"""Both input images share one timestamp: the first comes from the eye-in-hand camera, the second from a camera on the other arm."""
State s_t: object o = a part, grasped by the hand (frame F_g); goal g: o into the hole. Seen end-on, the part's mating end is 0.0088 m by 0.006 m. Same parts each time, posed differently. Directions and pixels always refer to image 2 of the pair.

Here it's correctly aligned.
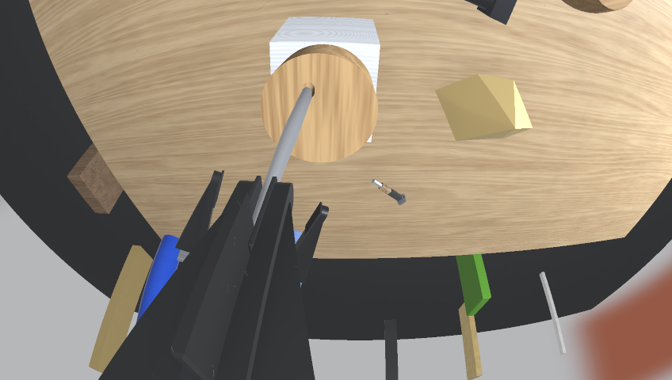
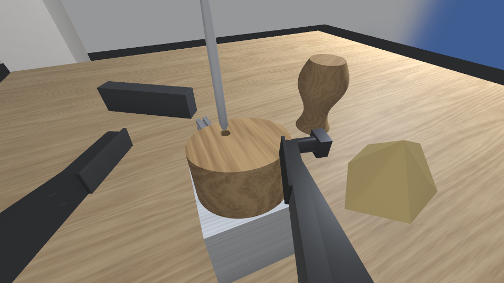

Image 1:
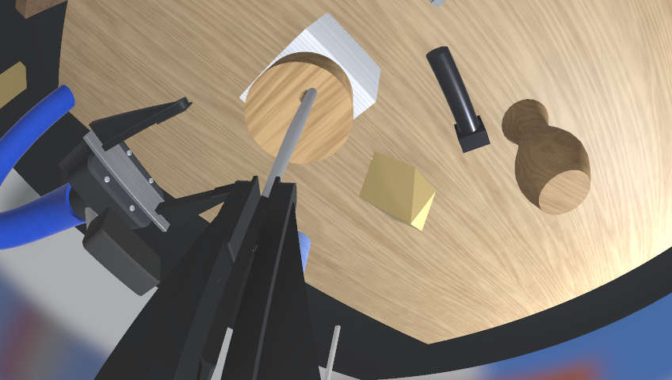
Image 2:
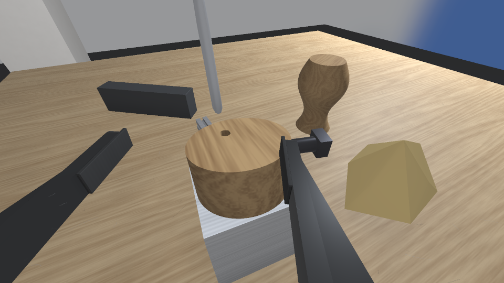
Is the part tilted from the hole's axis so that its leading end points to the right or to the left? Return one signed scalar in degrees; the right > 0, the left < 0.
1
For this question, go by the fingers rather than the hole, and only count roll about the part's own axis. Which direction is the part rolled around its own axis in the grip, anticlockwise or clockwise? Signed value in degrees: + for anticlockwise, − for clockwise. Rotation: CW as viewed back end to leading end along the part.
-23
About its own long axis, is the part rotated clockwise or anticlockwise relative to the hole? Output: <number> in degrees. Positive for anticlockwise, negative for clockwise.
22
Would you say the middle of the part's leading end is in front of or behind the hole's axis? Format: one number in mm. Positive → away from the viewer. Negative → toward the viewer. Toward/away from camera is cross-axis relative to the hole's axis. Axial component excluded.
9
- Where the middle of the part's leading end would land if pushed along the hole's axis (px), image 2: (220, 128)
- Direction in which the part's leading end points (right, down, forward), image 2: [0.08, 0.85, 0.52]

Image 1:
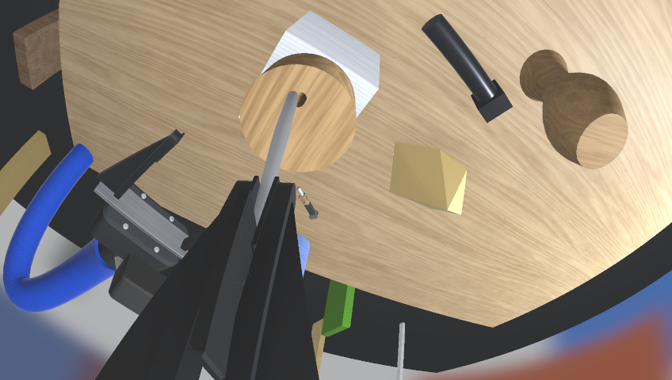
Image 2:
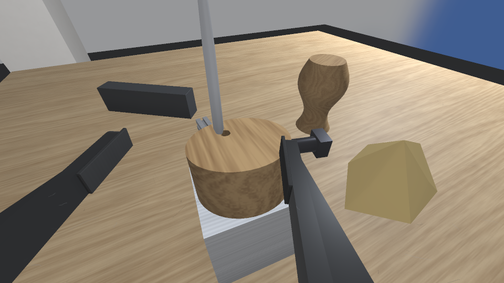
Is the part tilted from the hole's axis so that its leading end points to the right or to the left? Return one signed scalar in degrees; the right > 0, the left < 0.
-2
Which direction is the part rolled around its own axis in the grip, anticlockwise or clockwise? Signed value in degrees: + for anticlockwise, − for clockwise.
0
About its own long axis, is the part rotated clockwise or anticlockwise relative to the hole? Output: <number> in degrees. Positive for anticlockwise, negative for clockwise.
31
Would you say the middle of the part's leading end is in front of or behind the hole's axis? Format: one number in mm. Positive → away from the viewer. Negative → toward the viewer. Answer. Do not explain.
0
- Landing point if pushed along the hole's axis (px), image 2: (219, 134)
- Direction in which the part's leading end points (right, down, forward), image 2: [0.04, 0.90, 0.44]

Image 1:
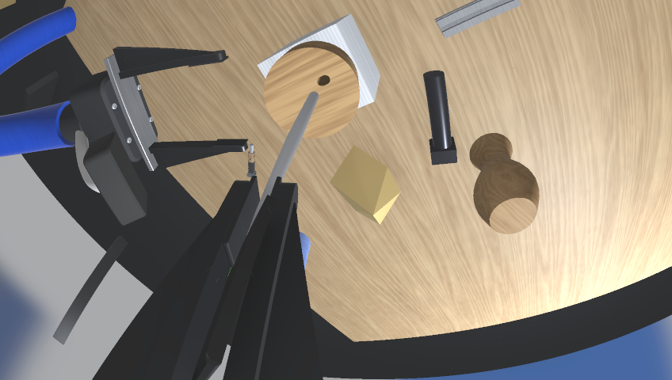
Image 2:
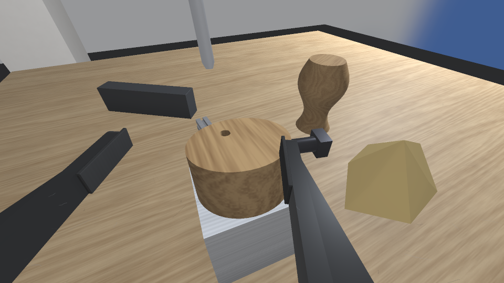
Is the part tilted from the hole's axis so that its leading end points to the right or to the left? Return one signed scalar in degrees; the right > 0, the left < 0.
2
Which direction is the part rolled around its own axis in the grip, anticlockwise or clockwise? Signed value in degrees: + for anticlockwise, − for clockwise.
-28
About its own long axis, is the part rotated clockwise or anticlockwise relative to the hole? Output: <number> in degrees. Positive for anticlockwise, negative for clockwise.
34
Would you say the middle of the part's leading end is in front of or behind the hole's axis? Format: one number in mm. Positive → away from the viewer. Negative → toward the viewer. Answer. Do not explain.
-1
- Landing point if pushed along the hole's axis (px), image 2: (220, 134)
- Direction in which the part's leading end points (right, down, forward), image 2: [0.10, 0.84, 0.53]
